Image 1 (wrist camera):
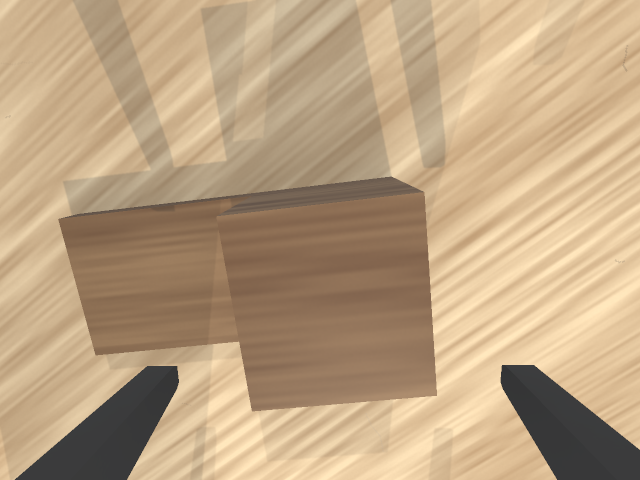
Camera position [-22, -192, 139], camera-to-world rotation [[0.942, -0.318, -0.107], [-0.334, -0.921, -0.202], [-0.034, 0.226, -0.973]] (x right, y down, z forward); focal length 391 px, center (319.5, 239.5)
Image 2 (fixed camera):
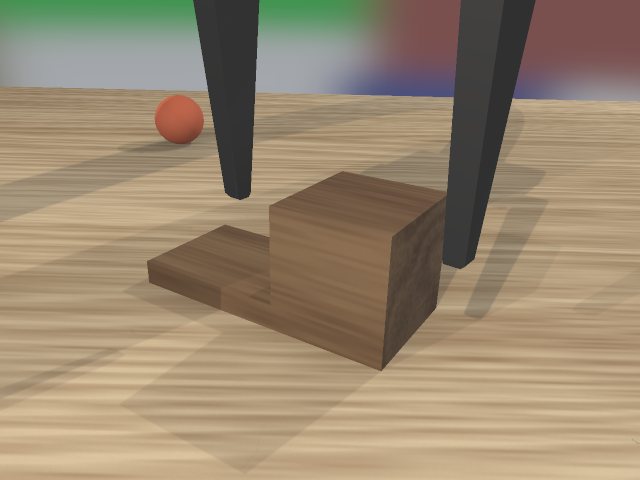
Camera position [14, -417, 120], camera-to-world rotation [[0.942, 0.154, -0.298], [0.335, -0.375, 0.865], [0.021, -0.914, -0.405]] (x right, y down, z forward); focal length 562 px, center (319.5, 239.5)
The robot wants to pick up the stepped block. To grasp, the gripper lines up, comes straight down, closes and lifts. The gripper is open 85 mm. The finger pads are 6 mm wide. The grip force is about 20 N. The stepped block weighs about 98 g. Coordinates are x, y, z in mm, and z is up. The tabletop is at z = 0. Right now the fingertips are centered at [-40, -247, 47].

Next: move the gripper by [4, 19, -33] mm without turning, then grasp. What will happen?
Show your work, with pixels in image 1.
Open fingertips: [202, 267] and [455, 264]
Their height above the table: 14 mm
Way in: clear.
The fingers overlap it by 37 mm from their tips.
Width at the pads: 48 mm
Once gripped, the pads press on it about 5° from head-on.
Weight: about 98 g
Center of mass: [291, 276], 14 mm horizontally from the middle of where it's gripped
The pads can hold that.
Answer: It's held firmly, and lifts cleanly.

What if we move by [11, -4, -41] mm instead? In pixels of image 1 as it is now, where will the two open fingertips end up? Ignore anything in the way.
[251, 314] and [486, 312]

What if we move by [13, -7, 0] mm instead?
[233, 380] and [558, 380]

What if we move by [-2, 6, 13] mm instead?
[136, 385] and [508, 385]

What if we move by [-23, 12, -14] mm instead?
[109, 336] and [393, 335]
